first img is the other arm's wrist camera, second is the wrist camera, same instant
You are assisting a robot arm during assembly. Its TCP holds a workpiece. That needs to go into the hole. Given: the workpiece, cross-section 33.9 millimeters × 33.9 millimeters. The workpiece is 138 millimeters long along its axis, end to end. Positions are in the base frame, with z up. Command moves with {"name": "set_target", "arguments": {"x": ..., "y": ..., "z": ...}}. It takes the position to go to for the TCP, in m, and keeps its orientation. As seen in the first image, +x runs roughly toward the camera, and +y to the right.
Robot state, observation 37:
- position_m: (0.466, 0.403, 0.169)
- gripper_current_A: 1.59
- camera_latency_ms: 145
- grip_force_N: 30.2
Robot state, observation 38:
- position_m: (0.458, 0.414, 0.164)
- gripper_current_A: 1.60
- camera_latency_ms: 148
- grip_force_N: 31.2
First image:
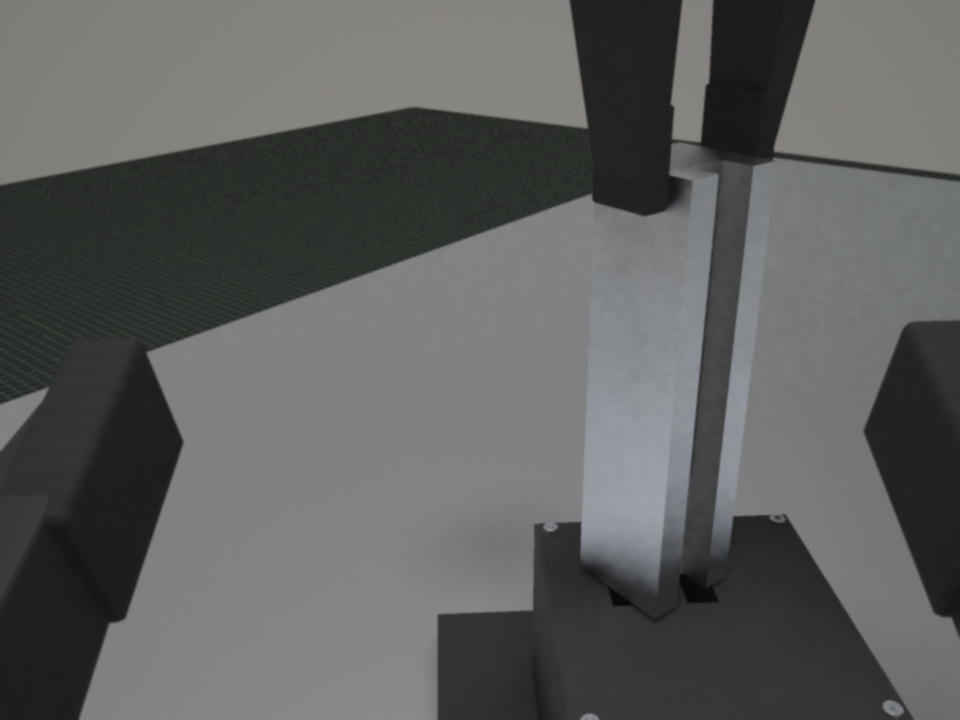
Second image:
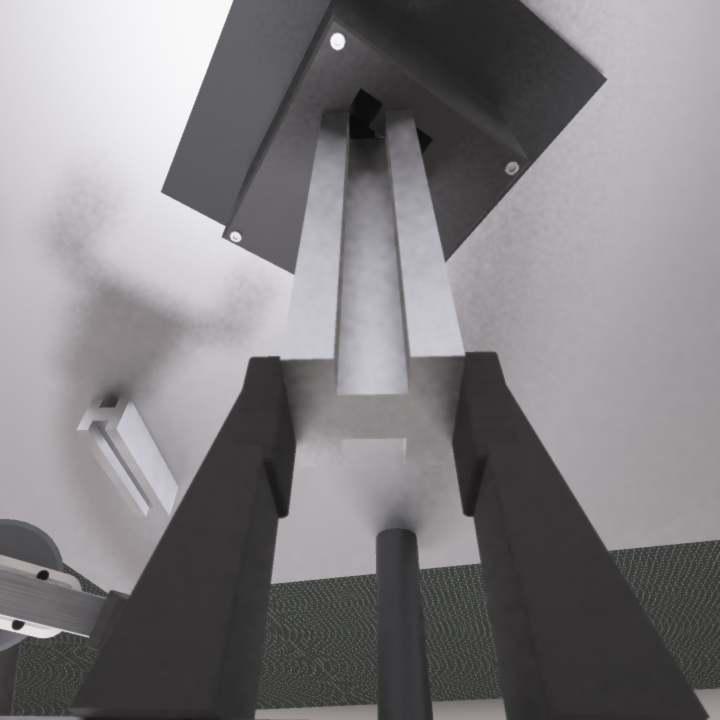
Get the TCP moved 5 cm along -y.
{"name": "set_target", "arguments": {"x": 0.458, "y": 0.364, "z": 0.164}}
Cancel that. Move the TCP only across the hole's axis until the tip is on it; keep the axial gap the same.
{"name": "set_target", "arguments": {"x": 0.456, "y": 0.415, "z": 0.164}}
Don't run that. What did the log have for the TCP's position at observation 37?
(0.466, 0.403, 0.169)
